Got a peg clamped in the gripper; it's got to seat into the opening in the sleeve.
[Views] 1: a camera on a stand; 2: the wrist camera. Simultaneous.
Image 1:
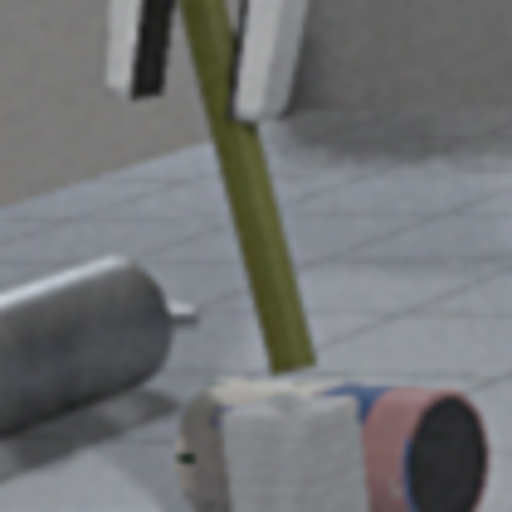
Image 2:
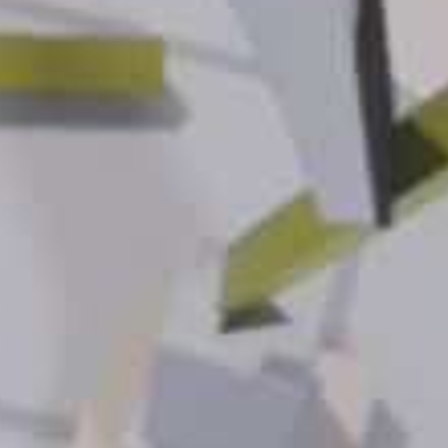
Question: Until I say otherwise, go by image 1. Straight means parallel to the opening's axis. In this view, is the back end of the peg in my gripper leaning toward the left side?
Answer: Yes

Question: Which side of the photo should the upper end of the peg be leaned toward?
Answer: The right.

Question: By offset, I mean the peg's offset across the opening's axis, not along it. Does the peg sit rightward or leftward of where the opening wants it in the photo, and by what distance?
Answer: Rightward, 2 mm

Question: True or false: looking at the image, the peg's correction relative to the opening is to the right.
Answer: False

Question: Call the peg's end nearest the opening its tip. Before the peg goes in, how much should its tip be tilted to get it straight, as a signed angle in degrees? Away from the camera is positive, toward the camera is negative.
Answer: +19°
